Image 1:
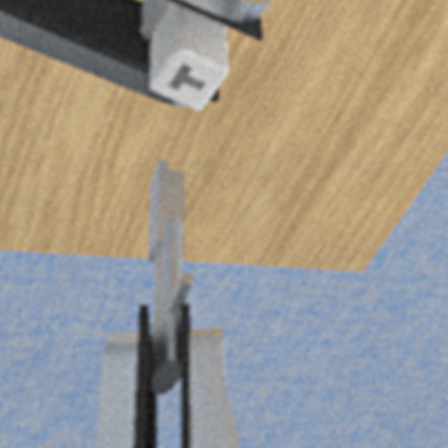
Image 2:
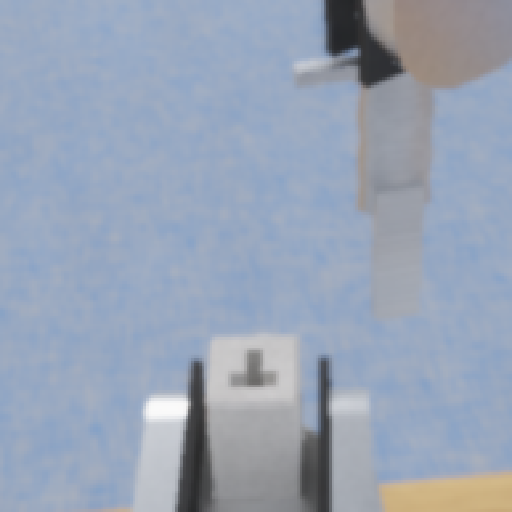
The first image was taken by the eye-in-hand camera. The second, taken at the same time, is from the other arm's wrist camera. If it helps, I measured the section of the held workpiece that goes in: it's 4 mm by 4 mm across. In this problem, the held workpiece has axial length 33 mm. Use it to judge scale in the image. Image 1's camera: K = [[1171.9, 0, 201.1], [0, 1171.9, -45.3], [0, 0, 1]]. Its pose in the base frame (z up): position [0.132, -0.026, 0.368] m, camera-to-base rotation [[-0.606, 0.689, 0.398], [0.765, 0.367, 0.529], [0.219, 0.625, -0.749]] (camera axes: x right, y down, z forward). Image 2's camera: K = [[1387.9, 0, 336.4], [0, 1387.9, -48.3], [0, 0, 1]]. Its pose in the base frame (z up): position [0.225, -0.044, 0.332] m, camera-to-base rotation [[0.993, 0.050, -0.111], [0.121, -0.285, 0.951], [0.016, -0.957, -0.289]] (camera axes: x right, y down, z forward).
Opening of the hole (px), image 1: [189, 81]
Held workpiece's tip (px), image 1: [169, 172]
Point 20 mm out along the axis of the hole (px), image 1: [190, 183]
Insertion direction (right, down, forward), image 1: [-0.02, -0.51, 0.86]
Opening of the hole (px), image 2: [253, 367]
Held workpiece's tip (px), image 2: [391, 301]
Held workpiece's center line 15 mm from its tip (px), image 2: [394, 170]
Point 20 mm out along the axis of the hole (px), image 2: [241, 192]
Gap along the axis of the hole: 3.7 mm
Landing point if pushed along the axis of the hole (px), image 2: [391, 331]
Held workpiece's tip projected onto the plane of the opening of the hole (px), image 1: [169, 154]

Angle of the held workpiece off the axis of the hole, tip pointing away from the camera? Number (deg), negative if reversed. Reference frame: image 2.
0

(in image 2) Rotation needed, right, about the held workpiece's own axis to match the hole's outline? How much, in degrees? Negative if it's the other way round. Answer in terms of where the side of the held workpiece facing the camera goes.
-12

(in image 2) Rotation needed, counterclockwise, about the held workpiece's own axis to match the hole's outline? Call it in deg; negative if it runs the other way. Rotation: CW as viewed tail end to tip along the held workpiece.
-12

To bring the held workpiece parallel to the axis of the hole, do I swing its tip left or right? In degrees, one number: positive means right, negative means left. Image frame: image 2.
+1

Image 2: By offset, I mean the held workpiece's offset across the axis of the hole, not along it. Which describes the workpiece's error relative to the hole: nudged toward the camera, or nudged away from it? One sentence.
It's nudged away from the camera.

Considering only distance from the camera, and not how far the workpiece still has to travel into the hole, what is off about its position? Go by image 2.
It is too far from the camera

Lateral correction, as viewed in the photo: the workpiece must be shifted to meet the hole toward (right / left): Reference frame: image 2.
Left

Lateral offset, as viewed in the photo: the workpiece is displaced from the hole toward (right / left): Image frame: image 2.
Right
